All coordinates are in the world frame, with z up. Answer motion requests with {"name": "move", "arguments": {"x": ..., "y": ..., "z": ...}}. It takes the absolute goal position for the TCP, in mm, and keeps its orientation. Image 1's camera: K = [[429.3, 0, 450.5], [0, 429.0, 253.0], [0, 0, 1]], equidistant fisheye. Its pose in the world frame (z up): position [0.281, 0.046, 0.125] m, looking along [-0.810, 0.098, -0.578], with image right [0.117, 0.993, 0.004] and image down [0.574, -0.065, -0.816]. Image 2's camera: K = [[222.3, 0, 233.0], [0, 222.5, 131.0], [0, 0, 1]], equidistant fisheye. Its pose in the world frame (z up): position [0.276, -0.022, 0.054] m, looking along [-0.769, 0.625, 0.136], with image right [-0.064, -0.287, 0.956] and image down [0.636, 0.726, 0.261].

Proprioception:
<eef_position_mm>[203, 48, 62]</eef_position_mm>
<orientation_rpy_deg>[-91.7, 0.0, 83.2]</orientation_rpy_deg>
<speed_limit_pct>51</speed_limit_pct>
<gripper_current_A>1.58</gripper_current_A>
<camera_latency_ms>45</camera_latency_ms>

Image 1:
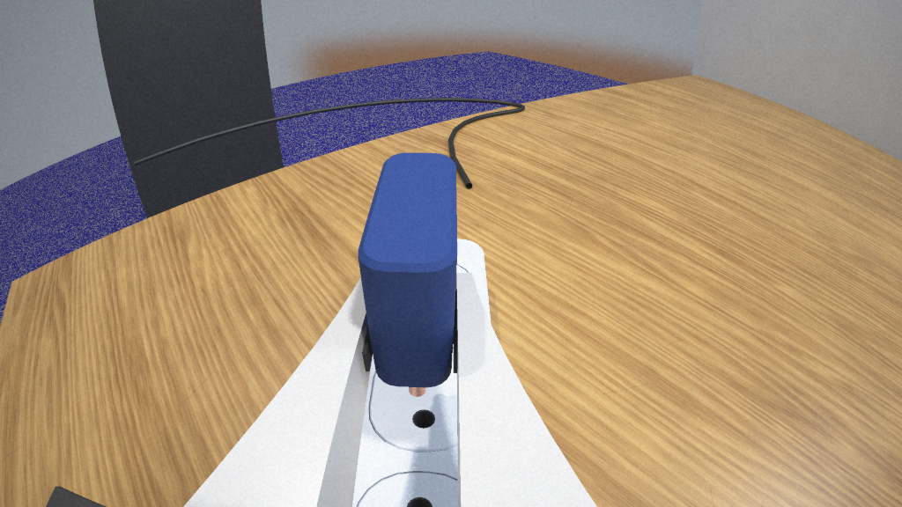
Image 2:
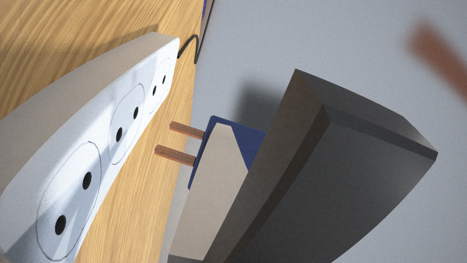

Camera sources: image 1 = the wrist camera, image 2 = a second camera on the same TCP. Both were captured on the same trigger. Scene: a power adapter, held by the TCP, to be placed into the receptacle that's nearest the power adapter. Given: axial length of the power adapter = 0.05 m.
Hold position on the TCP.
{"name": "move", "arguments": {"x": 203, "y": 48, "z": 62}}
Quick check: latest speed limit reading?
51%
